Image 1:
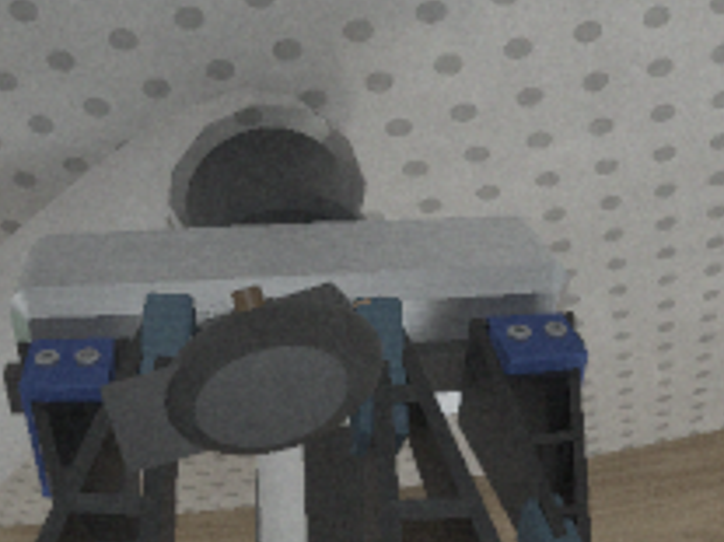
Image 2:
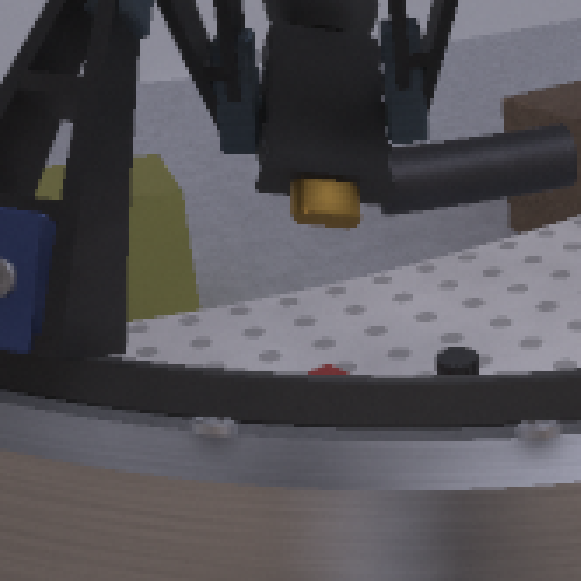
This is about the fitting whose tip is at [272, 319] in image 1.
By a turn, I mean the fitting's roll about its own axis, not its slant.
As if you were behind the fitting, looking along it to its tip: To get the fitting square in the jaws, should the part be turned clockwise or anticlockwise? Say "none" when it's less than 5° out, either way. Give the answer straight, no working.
clockwise

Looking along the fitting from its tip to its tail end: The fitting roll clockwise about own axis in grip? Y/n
yes

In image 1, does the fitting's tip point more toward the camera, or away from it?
away

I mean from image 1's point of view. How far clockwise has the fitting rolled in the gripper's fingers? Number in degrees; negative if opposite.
-18

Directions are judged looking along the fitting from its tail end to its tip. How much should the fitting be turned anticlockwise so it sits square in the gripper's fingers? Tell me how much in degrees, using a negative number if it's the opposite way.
-18
